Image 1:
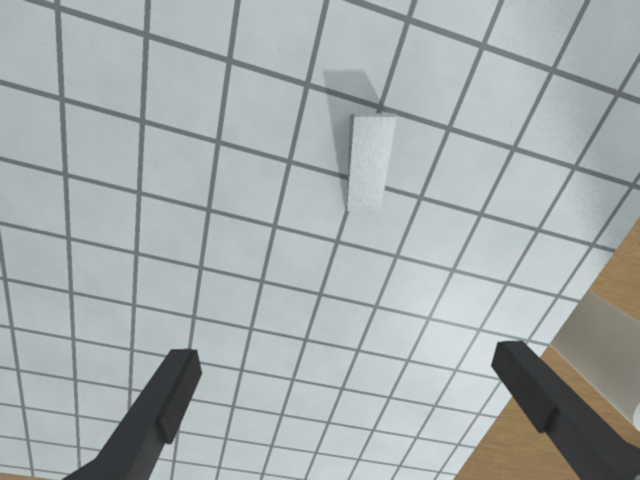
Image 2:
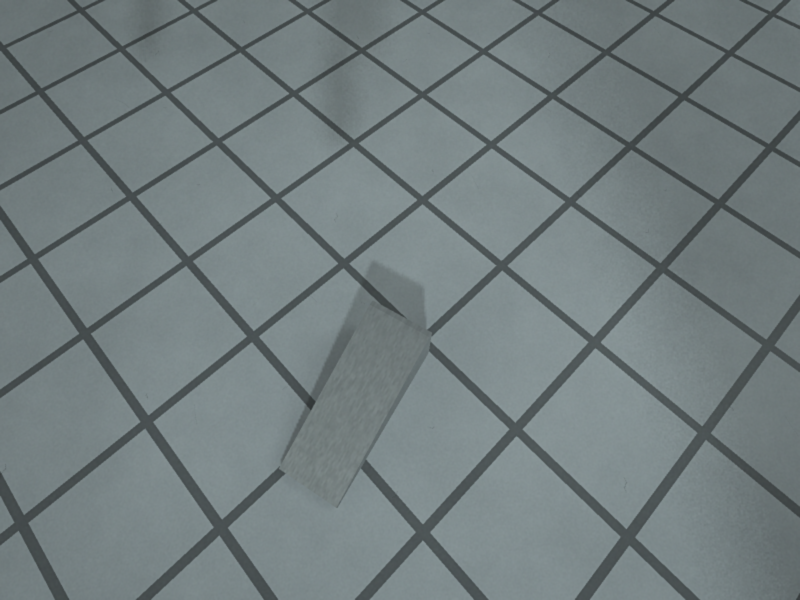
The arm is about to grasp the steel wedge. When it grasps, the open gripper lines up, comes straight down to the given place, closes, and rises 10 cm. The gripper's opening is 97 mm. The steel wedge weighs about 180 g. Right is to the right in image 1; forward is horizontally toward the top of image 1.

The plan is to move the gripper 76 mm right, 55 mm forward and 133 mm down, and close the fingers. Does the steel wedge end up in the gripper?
No.

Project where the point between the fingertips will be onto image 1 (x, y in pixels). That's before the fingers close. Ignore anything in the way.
(440, 146)
